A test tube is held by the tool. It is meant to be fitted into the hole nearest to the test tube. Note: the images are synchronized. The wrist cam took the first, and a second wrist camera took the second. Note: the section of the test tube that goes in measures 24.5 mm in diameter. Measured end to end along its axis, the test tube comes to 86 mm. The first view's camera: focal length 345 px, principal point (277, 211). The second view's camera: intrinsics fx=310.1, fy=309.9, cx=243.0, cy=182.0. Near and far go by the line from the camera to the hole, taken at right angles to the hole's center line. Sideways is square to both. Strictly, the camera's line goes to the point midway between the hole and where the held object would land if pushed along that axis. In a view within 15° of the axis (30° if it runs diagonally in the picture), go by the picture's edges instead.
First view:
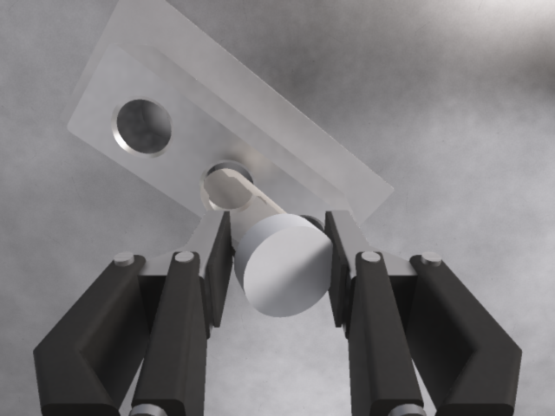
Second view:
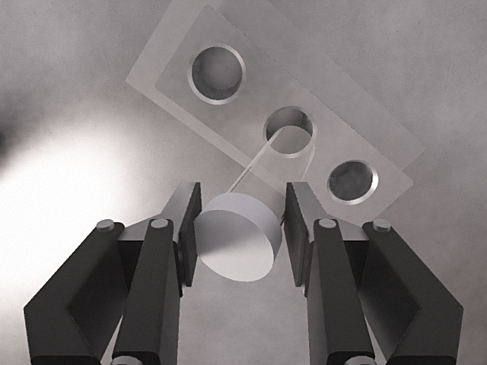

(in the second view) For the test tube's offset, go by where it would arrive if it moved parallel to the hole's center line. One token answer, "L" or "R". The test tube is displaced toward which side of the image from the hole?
L
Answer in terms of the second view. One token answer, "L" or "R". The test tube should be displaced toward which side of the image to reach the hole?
R
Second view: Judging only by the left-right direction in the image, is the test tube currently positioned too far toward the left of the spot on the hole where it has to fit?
Yes
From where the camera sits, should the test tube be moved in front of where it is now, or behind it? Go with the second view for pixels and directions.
in front
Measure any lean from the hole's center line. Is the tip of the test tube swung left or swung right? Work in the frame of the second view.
It's swung right.
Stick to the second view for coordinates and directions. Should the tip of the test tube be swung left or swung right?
It should be swung left.
